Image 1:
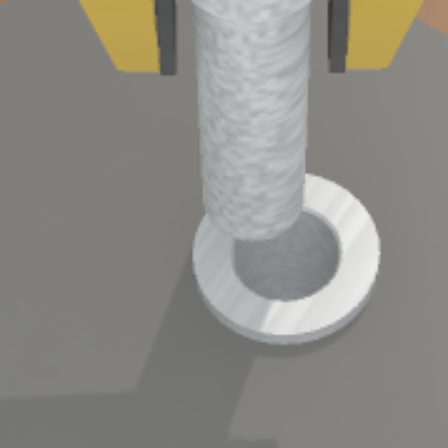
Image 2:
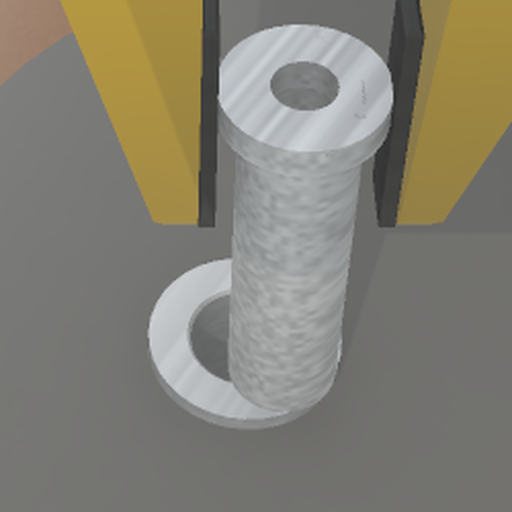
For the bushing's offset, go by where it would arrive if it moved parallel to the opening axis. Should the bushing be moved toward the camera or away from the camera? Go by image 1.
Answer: toward the camera
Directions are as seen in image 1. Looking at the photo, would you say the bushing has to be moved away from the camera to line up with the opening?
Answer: No
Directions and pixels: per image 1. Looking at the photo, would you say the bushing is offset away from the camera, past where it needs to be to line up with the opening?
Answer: Yes
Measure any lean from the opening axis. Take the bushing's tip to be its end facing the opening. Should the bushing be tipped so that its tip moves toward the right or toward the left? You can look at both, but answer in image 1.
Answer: Its tip should move toward the right.
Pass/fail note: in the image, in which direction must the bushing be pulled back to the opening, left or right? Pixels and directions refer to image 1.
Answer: Right
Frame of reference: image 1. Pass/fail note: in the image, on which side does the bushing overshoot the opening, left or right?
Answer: Left
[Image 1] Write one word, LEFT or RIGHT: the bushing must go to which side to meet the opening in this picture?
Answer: RIGHT
